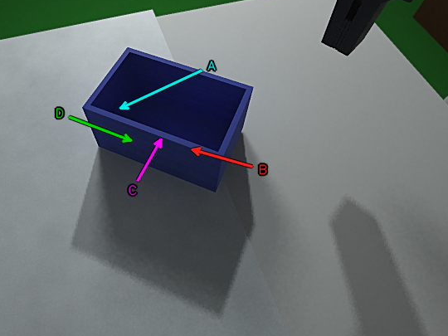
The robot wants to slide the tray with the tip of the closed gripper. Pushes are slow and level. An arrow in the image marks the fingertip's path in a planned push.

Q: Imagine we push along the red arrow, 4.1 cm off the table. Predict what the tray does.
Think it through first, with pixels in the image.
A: The push goes from (251, 166) to (192, 149).
In the image, it goes mostly left.
The center of mass is at (171, 122). Projected to the push's height, it's at (170, 106).
The push's line passes below the center of mass.
Pushing left, below the center of mass, turns it clockwise.
Answer: It slides, and turns clockwise by about 20° (seen from above).
